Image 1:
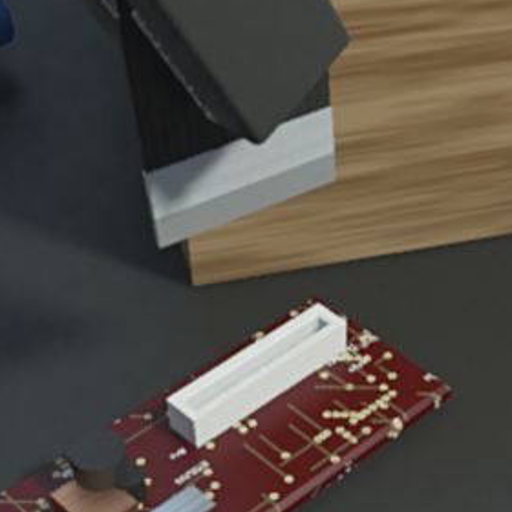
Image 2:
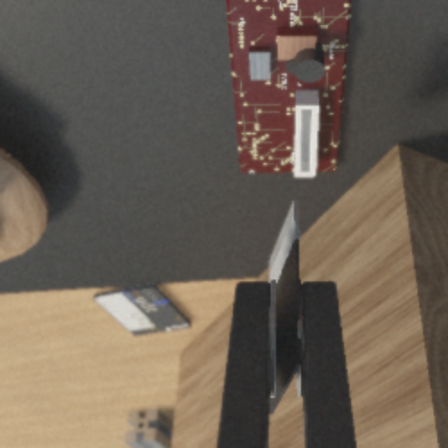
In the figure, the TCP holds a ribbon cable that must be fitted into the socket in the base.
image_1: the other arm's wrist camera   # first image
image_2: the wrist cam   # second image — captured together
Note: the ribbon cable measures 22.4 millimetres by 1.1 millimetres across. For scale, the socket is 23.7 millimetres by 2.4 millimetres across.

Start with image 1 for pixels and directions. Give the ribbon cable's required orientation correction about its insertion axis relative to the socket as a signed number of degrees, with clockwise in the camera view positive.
-14°

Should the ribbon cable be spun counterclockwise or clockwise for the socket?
Counterclockwise

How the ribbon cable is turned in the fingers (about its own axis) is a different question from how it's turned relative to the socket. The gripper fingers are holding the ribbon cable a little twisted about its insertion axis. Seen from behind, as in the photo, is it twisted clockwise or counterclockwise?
Clockwise

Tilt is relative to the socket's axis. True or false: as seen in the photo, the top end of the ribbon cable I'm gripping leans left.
True

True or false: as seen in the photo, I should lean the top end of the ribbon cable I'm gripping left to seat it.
False

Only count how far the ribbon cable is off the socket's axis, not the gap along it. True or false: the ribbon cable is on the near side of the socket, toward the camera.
True

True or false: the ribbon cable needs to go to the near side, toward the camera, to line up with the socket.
False

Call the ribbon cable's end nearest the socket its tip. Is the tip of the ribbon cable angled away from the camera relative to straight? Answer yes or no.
yes

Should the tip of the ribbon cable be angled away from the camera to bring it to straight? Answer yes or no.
no
